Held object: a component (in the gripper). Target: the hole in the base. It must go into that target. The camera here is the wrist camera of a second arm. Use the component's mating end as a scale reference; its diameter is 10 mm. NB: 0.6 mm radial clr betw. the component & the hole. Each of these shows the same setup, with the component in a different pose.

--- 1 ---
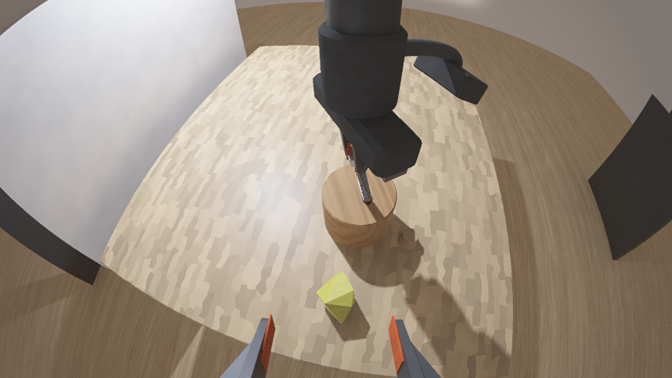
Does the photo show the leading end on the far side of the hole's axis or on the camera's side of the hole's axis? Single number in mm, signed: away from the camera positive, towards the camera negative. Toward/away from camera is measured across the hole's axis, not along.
-1
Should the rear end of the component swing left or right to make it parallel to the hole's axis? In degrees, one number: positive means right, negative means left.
15
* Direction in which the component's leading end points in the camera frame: [0.25, 0.66, 0.71]
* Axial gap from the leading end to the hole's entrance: 4 mm

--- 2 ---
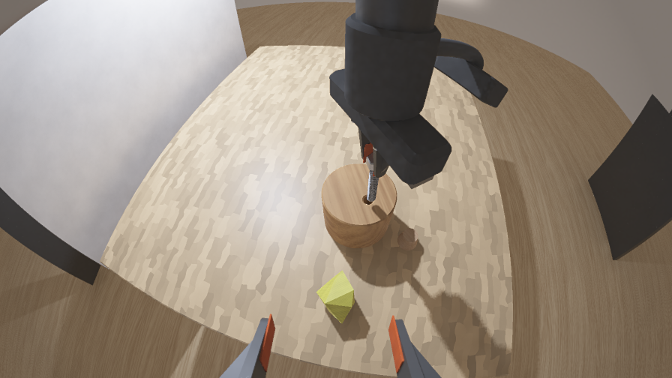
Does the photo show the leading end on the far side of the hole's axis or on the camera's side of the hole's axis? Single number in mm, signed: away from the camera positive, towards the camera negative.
-3
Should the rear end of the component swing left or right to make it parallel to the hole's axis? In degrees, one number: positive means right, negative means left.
2
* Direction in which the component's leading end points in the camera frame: [0.05, 0.59, 0.81]
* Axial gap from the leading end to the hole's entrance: 9 mm

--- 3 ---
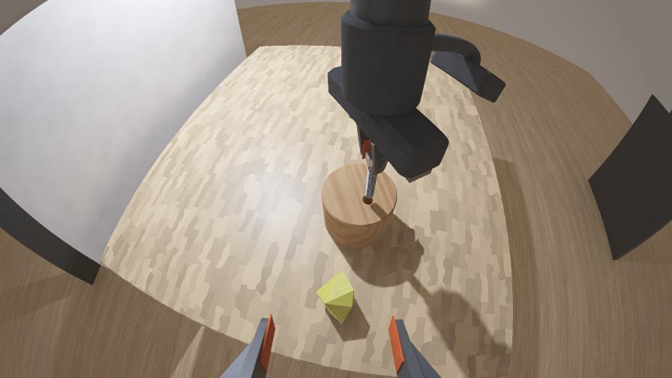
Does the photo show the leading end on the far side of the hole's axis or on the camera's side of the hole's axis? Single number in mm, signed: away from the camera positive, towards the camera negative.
0
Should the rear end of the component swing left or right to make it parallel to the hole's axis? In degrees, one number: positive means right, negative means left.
0
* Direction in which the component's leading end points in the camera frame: [0.02, 0.58, 0.81]
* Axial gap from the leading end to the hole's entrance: 11 mm

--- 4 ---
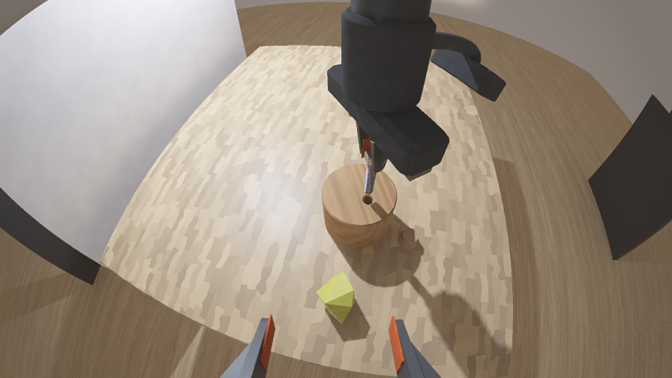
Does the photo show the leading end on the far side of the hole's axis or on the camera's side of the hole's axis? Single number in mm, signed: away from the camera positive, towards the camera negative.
3
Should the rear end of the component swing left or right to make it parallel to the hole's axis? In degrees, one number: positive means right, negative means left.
-1
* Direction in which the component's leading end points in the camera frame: [0.02, 0.53, 0.85]
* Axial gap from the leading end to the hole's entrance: 13 mm

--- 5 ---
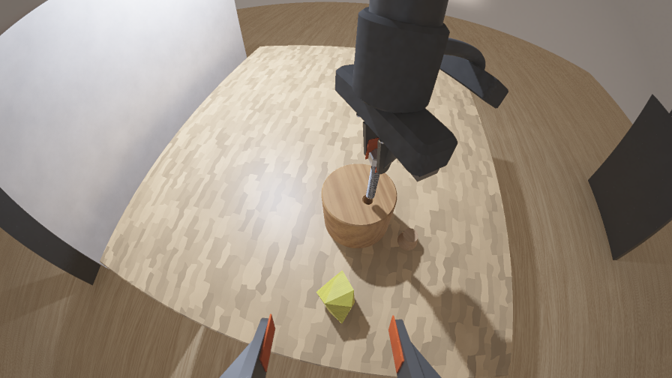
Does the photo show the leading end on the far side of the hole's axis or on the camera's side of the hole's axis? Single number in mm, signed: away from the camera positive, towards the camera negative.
-2
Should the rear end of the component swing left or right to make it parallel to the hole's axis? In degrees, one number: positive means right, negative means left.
-2
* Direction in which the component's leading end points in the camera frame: [-0.01, 0.60, 0.80]
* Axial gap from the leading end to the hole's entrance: 12 mm

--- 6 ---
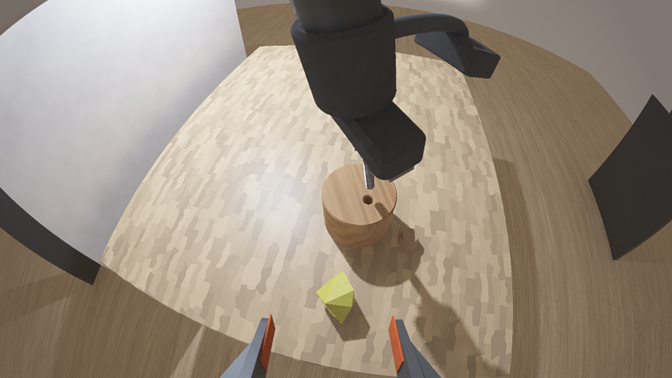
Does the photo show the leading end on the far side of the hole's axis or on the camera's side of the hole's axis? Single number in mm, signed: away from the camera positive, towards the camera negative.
6
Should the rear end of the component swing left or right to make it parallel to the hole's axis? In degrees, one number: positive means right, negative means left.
8
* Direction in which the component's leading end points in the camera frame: [0.16, 0.55, 0.82]
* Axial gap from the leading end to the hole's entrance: 18 mm

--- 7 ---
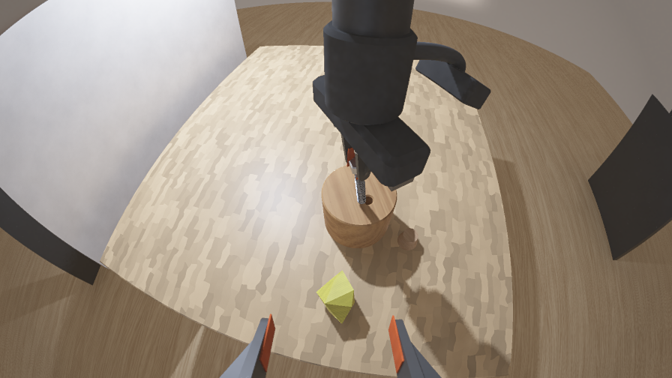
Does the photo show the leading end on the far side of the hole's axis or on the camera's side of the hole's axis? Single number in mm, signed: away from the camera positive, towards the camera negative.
-6
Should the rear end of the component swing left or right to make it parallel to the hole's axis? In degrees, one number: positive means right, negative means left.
6
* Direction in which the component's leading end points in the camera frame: [0.13, 0.59, 0.80]
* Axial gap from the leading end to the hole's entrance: 4 mm

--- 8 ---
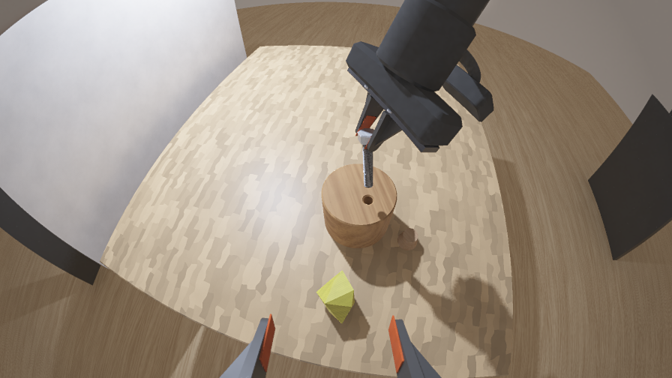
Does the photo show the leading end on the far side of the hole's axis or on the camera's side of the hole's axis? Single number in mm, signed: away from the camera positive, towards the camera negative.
1
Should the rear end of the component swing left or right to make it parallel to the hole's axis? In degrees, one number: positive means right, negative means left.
7
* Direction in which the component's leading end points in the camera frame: [0.10, 0.73, 0.68]
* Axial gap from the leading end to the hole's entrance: 27 mm
